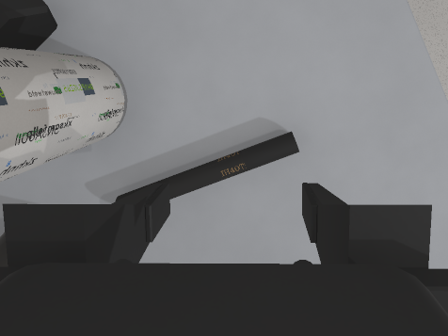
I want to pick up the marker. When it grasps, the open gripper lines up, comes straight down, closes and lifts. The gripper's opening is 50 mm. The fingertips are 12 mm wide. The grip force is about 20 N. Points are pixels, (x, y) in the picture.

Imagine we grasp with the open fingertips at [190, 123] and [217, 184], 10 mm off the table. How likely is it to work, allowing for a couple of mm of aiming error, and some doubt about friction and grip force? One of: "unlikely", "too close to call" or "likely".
too close to call
